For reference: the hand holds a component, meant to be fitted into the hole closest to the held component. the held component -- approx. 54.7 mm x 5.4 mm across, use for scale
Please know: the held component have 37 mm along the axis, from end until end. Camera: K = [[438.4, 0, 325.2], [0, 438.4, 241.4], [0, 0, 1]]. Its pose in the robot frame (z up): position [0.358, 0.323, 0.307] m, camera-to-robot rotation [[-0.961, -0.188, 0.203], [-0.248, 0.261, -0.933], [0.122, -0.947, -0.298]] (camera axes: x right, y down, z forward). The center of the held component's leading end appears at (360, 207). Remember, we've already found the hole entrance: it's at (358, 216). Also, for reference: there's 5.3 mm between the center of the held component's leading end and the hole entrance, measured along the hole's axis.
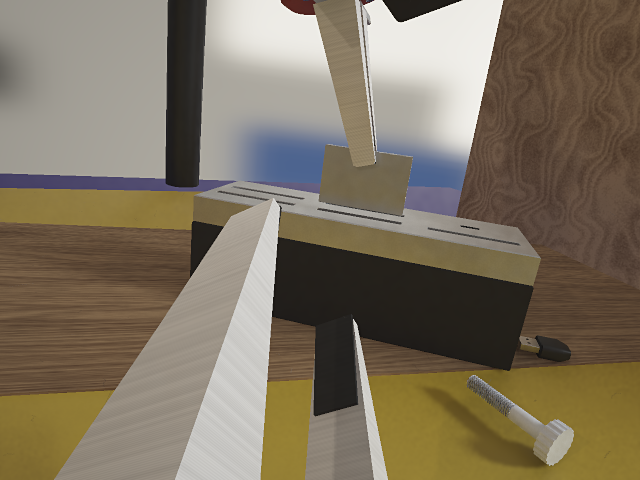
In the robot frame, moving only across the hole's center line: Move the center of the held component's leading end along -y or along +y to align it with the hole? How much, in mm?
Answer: Can't tell exactly from this view: probably between 2.0 mm -y and 9.0 mm +y. I'd look again from closer, or from another side.

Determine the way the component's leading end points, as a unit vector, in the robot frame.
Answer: [0.00, 0.01, -1.00]

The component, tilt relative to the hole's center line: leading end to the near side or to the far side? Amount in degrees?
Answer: 0°

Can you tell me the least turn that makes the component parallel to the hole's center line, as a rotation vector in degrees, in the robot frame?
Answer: [0, 0, 0]

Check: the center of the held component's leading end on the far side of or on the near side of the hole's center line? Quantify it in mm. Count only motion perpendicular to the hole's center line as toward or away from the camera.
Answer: Hard to tell from this view: somewhere between 2.0 mm to the near side and 10.0 mm to the far side. I'd look again from closer, or from another side.
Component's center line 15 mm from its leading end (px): (363, 185)
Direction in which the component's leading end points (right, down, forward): [-0.12, 0.95, 0.29]
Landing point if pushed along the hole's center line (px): (359, 215)
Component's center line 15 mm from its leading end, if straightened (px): (363, 185)
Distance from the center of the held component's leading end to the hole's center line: 0.3 mm
